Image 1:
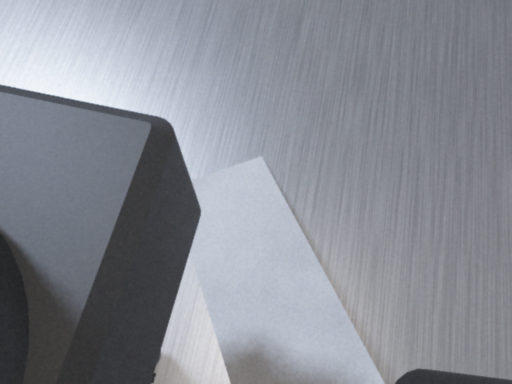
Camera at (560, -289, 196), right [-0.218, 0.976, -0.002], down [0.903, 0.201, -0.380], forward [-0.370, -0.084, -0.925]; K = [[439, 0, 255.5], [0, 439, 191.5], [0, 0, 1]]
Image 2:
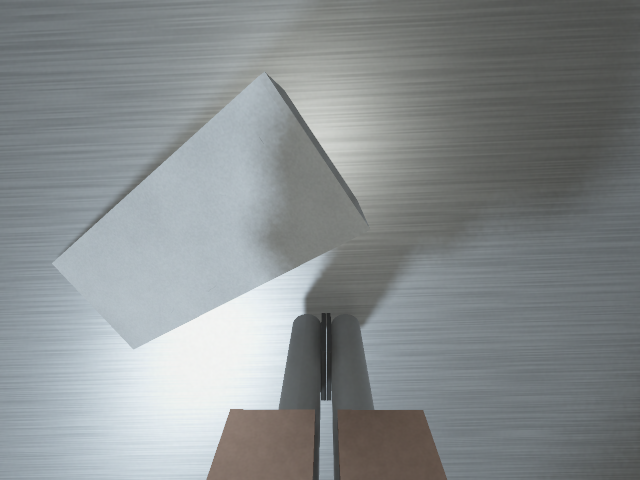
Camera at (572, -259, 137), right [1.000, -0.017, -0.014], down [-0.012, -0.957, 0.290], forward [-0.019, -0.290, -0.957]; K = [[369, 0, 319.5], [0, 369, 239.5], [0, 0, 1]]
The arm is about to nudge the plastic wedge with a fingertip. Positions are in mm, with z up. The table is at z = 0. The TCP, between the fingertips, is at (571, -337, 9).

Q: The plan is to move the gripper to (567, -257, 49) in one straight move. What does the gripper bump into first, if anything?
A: The plastic wedge

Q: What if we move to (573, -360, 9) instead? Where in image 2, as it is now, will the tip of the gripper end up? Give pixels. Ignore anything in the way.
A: (332, 383)
